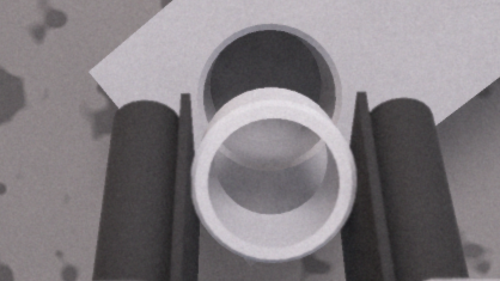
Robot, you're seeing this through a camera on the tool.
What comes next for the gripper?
Move the held insert 6.1 mm up in the image. Then slide it straight in.

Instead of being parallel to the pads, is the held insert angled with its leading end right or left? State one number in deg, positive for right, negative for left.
0.9
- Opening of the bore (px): (269, 98)
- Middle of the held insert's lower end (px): (270, 159)
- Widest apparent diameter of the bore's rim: 135 px
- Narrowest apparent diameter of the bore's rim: 133 px
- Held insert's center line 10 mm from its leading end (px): (272, 175)
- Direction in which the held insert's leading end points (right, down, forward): [0.01, -0.27, 0.96]
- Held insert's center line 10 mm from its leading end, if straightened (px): (273, 175)
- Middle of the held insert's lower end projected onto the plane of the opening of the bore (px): (268, 146)
